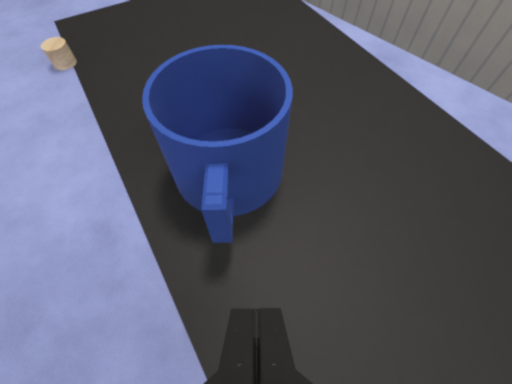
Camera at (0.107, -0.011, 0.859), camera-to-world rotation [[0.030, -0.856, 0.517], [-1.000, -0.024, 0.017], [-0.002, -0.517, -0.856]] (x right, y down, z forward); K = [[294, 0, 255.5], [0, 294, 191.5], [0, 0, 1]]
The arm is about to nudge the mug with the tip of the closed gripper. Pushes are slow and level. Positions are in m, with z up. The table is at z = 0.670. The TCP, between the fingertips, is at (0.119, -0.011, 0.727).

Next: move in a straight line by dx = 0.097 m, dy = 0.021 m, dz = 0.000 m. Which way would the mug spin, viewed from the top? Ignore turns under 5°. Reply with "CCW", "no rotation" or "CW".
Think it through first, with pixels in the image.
The push goes from (256, 332) to (225, 146).
In the image, it goes mostly up.
The center of mass is at (225, 148). Projected to the push's height, it's at (221, 121).
The push's line passes through the center of mass.
Pushing up, through the center of mass, slides it with almost no turn.
Answer: no rotation

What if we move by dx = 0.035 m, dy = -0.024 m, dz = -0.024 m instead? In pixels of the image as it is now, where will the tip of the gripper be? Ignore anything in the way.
(303, 266)

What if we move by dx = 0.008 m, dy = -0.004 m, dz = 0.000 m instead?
(266, 312)

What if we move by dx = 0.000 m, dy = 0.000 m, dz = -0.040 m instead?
(256, 341)

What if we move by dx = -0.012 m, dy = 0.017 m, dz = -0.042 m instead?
(222, 367)
